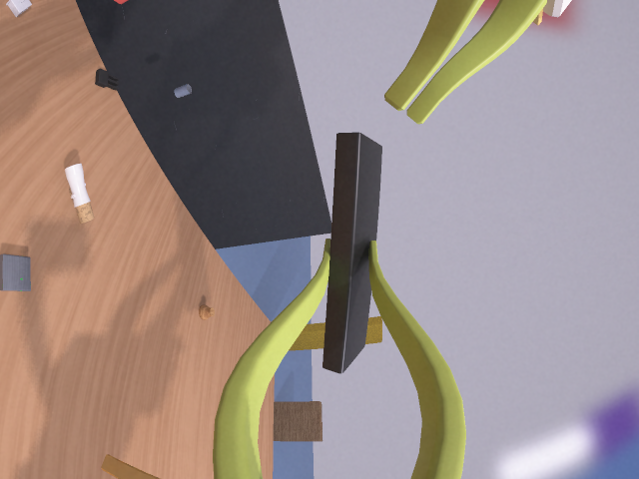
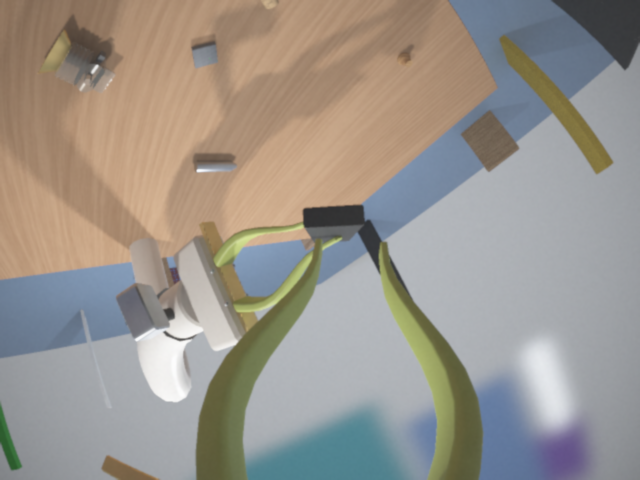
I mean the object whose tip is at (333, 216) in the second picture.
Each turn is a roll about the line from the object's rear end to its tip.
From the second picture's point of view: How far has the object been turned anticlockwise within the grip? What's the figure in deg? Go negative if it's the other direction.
-22

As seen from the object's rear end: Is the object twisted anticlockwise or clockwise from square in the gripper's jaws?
anticlockwise

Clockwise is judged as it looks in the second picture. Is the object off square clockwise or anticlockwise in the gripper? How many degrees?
clockwise, 22°
